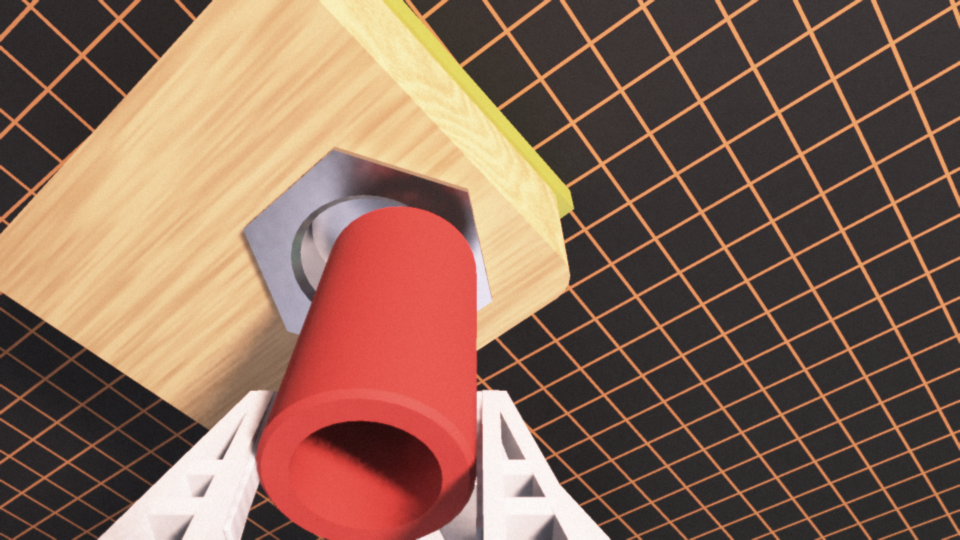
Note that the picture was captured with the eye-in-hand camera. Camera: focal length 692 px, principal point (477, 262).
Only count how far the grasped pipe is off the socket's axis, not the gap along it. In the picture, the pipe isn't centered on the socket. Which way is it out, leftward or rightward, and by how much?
Rightward, 7.8 mm
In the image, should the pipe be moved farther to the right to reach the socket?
No
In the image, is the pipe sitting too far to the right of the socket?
Yes
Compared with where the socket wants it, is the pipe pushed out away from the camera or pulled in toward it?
Pulled in
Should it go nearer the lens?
No
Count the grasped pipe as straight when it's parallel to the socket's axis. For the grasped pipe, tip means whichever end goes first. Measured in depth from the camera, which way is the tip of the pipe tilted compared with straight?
Away from the camera
